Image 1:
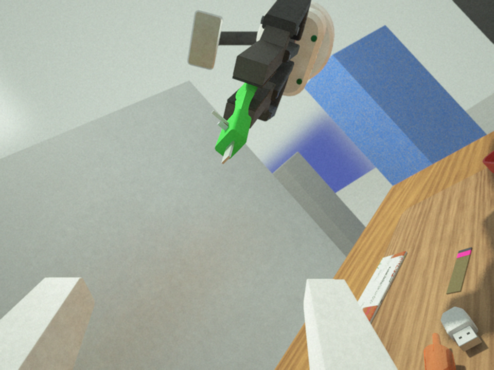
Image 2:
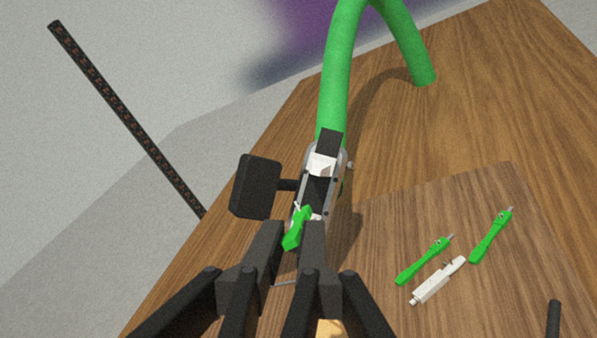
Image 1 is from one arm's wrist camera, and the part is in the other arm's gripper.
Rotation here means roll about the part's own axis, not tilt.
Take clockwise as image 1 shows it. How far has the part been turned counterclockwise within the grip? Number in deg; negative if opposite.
-26.7

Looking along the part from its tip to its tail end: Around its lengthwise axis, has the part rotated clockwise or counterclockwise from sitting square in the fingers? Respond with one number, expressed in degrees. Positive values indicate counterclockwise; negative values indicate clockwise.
-26.7

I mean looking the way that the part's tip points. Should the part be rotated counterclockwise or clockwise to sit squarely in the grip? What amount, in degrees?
clockwise, 26.7 degrees
